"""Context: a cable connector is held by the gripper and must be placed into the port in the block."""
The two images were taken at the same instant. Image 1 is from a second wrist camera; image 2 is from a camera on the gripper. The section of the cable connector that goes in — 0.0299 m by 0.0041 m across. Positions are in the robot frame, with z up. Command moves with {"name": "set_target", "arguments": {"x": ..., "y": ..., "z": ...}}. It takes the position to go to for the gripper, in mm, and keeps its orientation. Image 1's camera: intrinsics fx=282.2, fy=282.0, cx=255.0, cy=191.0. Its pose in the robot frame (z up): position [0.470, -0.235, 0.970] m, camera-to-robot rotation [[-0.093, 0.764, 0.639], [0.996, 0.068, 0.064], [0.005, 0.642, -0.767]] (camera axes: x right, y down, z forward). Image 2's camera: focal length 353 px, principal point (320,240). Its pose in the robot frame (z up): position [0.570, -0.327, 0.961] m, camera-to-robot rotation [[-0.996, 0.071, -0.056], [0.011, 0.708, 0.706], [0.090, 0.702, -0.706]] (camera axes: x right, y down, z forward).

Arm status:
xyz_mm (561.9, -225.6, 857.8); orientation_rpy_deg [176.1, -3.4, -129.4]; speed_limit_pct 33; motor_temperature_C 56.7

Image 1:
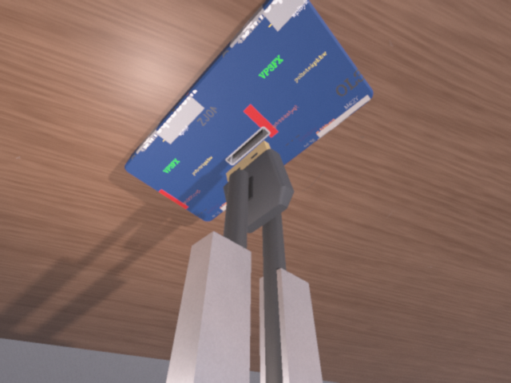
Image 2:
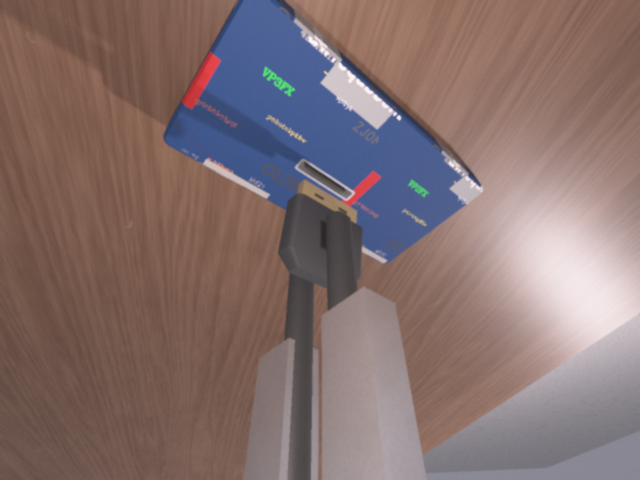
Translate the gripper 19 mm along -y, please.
{"name": "set_target", "arguments": {"x": 561.9, "y": -244.6, "z": 857.8}}
